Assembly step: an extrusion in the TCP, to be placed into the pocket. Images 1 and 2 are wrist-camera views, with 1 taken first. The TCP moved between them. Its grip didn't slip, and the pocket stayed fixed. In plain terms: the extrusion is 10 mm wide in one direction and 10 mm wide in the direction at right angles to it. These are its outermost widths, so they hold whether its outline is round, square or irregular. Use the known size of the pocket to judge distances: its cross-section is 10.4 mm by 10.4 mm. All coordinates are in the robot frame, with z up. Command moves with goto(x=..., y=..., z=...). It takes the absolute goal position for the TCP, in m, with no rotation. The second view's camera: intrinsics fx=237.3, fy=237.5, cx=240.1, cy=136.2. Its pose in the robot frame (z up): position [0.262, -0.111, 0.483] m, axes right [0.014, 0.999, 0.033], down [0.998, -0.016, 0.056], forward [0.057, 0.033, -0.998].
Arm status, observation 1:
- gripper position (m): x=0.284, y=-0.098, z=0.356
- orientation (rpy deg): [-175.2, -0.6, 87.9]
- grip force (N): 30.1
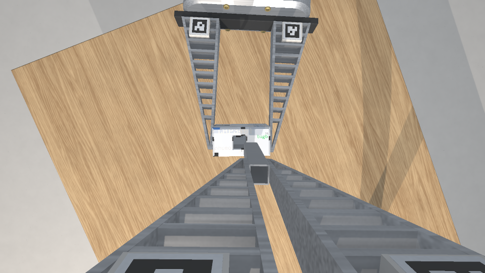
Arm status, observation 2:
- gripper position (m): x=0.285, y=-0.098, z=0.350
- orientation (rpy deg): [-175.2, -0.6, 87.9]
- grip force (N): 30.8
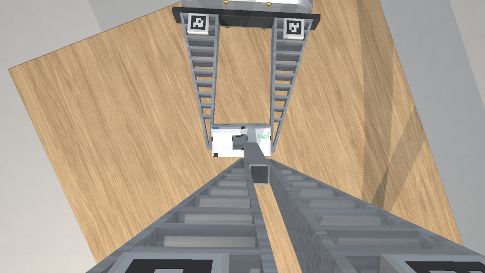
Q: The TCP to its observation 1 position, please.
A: goto(x=0.284, y=-0.098, z=0.356)
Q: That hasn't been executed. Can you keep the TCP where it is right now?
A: goto(x=0.285, y=-0.098, z=0.350)
